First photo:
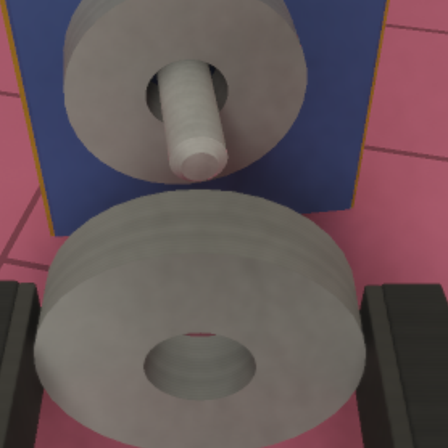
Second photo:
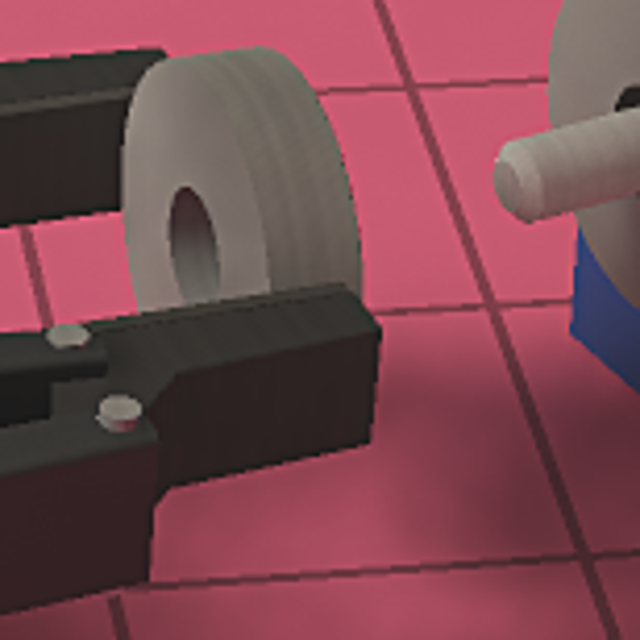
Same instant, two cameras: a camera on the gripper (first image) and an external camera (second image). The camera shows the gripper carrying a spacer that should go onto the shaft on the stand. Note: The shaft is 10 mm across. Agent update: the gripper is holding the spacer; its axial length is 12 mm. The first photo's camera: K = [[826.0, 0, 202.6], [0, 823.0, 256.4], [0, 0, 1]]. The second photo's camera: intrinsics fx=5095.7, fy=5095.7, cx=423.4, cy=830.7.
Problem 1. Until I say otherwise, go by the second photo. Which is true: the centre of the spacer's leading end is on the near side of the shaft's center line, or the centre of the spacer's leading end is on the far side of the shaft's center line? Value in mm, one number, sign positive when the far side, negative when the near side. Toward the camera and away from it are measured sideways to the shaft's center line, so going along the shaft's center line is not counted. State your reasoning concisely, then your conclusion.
The second photo: leading end at (286, 238), shaft at (506, 186)
The first photo: leading end at (200, 303), shaft at (199, 167)
Let g be the gap along the axis, d the offset away from the second photo's camera, and s the offset downward in the second photo
s ≈ -1.0 mm
In the second photo it looks 26.2 mm out along the axis: 0.87 g + 0.48 d = 26.2
In the first photo it looks -3.4 mm across the axis (right is positive): -0.88 d + 0.48 s = -3.4
Solving: g = 28.3 mm, d = 3.3 mm
Answer: 3.3
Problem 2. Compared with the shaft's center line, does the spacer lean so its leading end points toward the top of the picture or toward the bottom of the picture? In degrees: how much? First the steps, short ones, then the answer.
Leading end at (286, 238)
10 mm back along its center line: (206, 250)
If it were straight, that would be at (211, 258)
The difference has a component of 9.2 px toward the top of the picture
At about 8.75 px/mm, that's 9.2 / 8.75 = 1.1 mm
Its rear end leans asin(1.1 / 10) = 6° that way, so its leading end points toward the bottom of the picture
Answer: 6° down
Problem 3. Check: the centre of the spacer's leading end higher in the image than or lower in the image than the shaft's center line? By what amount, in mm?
1.0 mm higher
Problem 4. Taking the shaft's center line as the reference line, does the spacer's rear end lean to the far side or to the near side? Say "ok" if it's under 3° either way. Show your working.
Leading end at (286, 238)
10 mm back along its center line: (206, 250)
If it were straight, that would be at (211, 258)
The difference has a component of 2.8 px to the far side
At about 3.75 px/mm, that's 2.8 / 3.75 = 0.7 mm
Its rear end leans asin(0.7 / 10) = 4° that way, so its leading end points to the near side
Answer: far side
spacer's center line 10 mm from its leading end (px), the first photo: (199, 358)
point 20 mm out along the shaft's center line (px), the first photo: (215, 255)
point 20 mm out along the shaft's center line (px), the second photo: (361, 226)
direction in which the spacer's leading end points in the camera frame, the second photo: [0.91, -0.19, 0.38]
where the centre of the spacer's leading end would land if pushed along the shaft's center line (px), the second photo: (491, 181)
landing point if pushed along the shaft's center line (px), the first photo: (180, 173)
